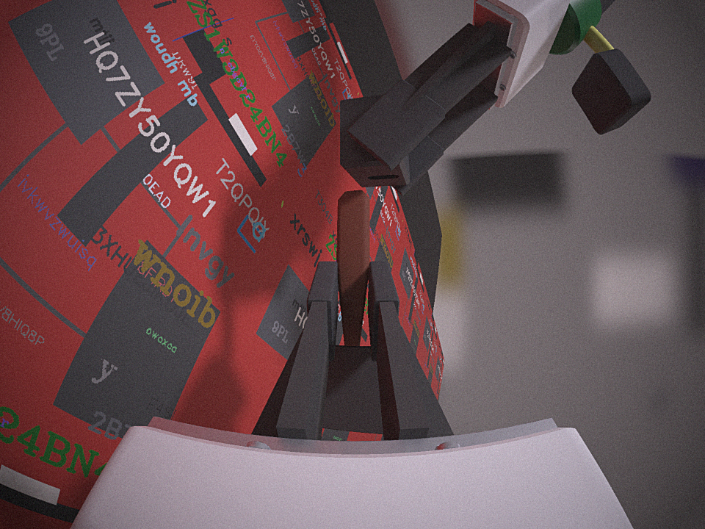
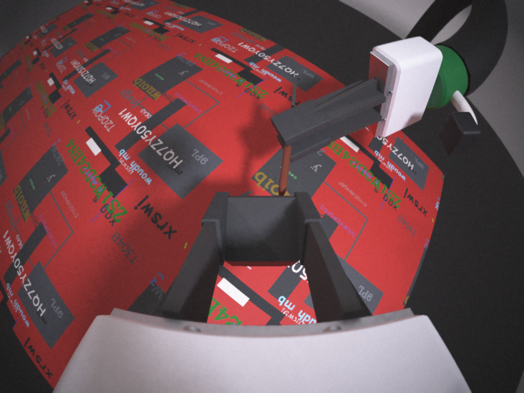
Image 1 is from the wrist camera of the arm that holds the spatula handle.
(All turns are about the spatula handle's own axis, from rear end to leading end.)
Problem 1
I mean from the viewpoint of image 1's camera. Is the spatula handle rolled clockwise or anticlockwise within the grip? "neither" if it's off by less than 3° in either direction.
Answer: anticlockwise
